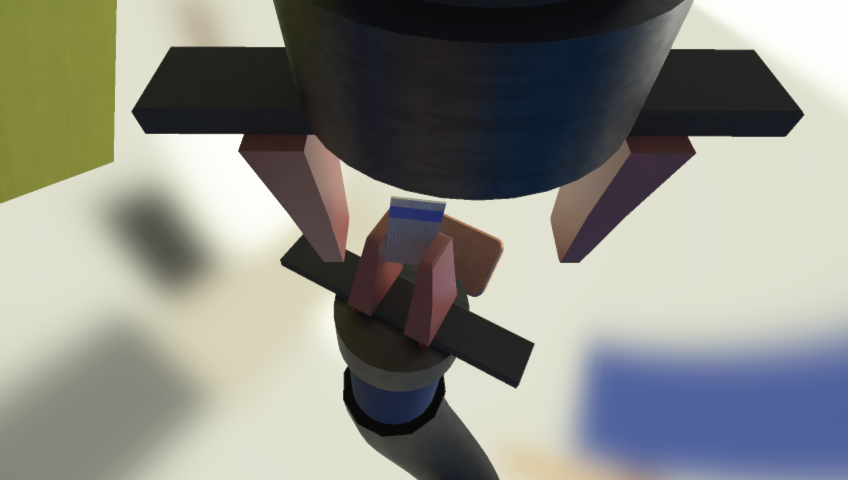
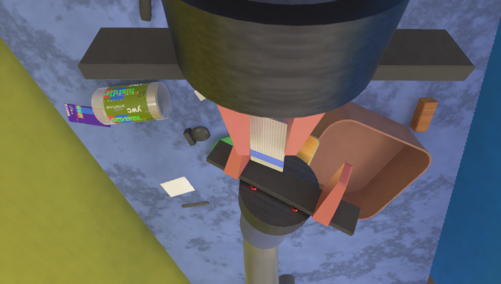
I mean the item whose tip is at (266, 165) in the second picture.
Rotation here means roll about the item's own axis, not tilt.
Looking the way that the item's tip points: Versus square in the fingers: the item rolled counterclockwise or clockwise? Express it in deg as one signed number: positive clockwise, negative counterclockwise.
26.3
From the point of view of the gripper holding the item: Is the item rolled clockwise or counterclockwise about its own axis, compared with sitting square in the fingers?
clockwise
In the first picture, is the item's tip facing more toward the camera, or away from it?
toward
